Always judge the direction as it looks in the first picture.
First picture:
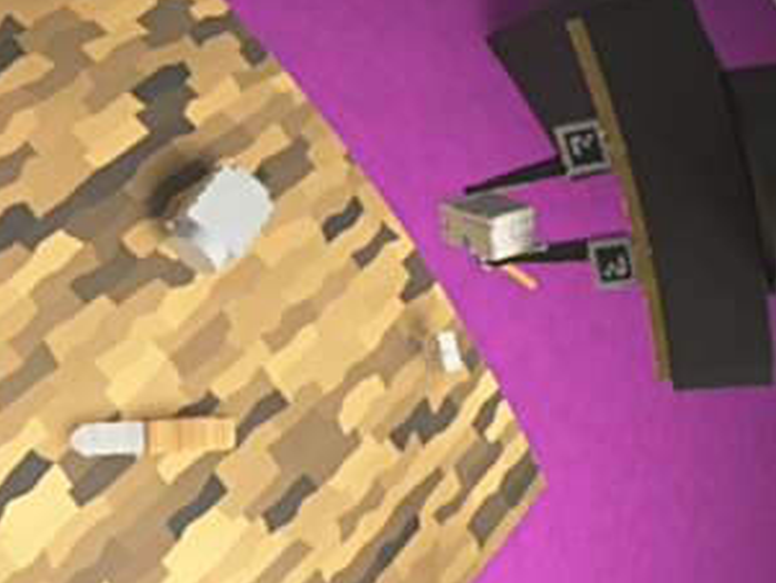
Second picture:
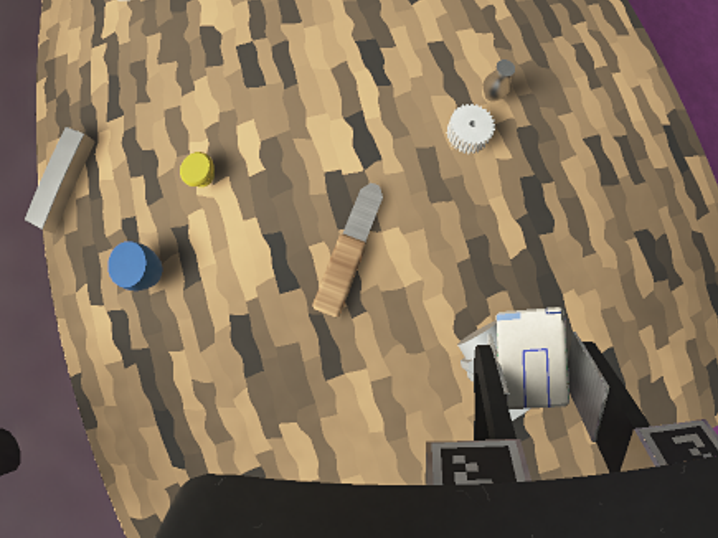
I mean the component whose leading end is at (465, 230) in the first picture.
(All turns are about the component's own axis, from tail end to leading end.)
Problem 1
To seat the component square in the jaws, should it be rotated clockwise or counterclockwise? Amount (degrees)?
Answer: 19 degrees counterclockwise
